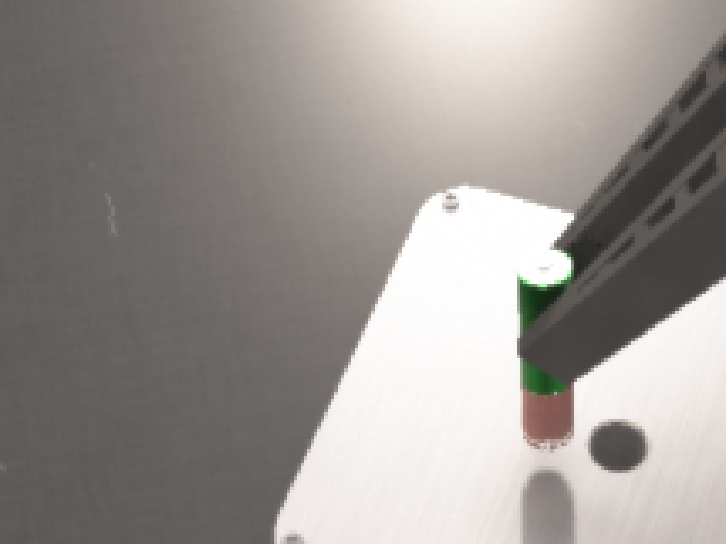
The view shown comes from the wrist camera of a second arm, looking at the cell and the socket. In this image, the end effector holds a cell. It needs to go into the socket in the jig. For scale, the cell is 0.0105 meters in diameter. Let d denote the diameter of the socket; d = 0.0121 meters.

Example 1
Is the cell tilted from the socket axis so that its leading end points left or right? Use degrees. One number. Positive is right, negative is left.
5

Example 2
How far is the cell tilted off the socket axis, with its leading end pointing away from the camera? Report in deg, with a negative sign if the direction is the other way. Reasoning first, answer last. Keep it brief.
If it were straight, the cell would be seen about 31° from end-on
It's seen about 45° from end-on
Its top leans 45 - 31 = 14° farther from the camera, so its leading end points closer to the camera
=> -14

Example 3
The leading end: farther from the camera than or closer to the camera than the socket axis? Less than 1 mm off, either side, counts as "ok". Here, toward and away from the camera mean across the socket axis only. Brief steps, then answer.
Leading end at [548, 433], socket at [618, 445]
Gap along the axis ≈ 6.9 mm
Pushed straight in, it lands at [546, 450]
Its miss has a component of 13.6 px closer to the camera
Scale that way ≈ 4.09 px/mm
Offset = 13.6 / 4.09 = 3.3 mm
=> closer
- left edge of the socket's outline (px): [589, 442]
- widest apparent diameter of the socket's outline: 57 px
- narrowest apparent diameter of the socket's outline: 49 px
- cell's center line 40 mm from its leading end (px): [544, 283]
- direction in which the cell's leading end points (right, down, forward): [0.07, 0.66, 0.75]
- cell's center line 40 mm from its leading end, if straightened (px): [557, 321]
